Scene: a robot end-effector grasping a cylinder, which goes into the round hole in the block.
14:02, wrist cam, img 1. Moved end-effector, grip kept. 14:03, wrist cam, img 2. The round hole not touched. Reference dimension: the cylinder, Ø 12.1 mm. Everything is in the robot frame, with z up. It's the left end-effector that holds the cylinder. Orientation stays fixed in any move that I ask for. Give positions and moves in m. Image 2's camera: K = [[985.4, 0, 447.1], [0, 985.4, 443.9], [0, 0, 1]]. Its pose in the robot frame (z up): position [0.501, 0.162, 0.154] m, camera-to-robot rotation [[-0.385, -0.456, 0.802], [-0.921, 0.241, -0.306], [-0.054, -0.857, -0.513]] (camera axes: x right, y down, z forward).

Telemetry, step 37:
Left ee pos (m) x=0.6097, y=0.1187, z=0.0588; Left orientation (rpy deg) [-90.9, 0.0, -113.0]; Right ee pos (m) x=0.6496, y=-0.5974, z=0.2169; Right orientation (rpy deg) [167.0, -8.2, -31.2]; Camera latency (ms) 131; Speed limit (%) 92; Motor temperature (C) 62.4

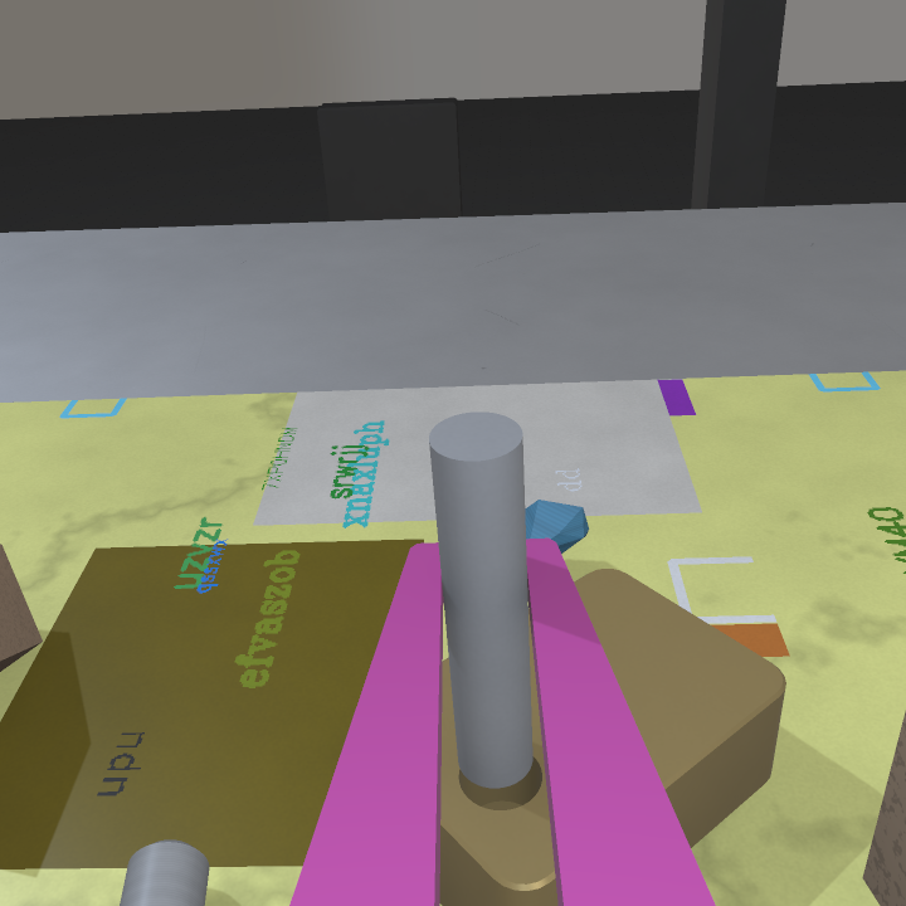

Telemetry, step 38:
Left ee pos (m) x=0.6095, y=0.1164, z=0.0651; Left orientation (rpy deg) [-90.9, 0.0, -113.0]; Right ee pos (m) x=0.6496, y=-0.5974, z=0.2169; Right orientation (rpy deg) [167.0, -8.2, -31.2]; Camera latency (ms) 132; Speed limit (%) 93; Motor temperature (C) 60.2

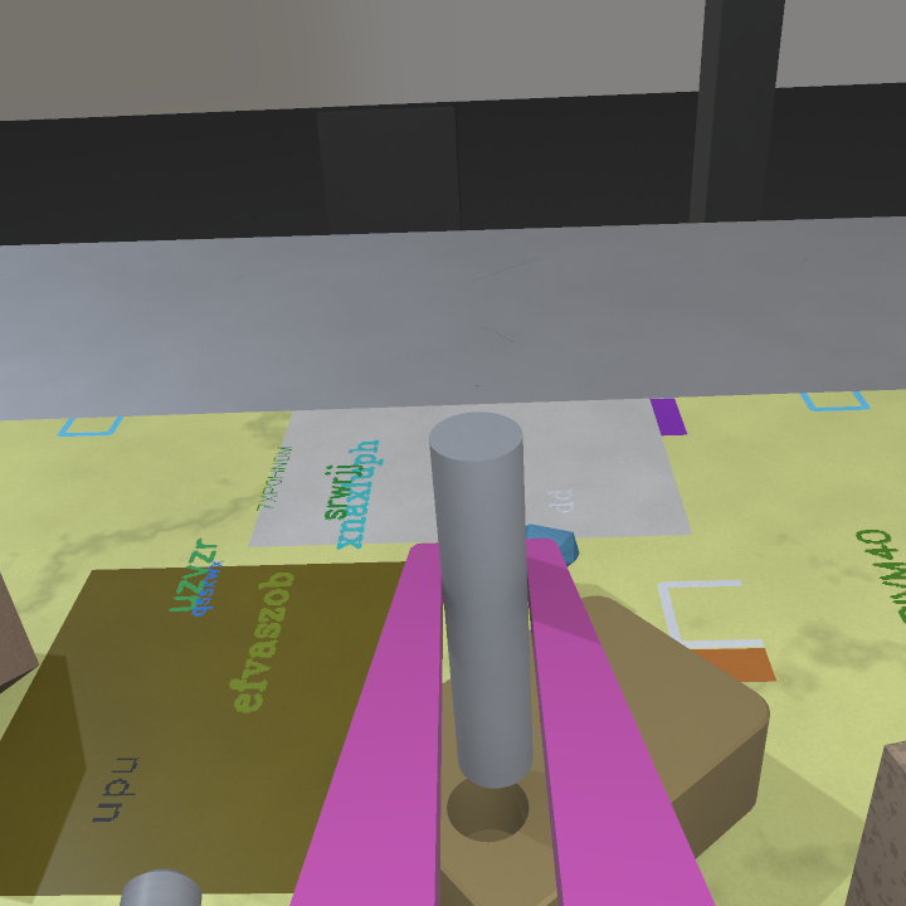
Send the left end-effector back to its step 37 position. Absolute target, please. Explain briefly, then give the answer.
Now at x=0.6095, y=0.1164, z=0.0651
Move by x=0.0002, y=0.0023, z=-0.0063
x: 0.6095 + 0.0002 = 0.6097
y: 0.1164 + 0.0023 = 0.1187
z: 0.0651 - 0.0063 = 0.0588
=> x=0.6097, y=0.1187, z=0.0588
